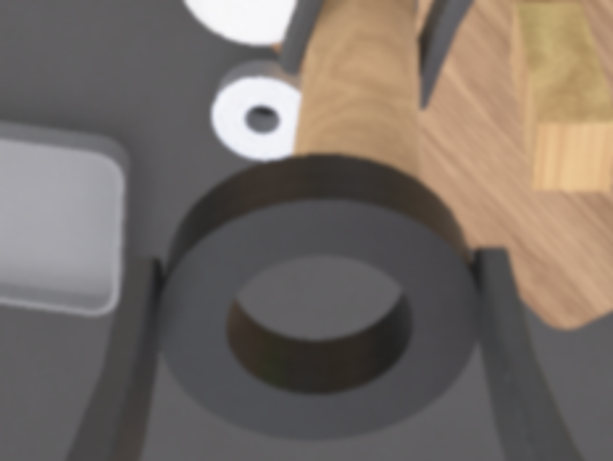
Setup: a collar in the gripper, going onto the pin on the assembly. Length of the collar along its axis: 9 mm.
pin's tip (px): (354, 193)
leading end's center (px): (318, 274)
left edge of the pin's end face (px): (286, 187)
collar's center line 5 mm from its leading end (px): (319, 304)
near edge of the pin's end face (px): (359, 137)
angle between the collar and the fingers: 1 degree
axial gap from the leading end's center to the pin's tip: 15.4 mm
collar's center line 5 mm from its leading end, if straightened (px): (316, 304)
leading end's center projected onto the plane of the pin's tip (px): (326, 194)
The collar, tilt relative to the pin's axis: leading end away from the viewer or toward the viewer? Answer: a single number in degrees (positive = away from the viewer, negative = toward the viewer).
0
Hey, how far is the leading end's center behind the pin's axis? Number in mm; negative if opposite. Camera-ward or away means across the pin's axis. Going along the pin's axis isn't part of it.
0.6
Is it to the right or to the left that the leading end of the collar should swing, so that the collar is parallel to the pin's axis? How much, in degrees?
right, 5 degrees
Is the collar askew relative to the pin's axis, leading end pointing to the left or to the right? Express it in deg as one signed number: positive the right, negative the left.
-5
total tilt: 5 degrees
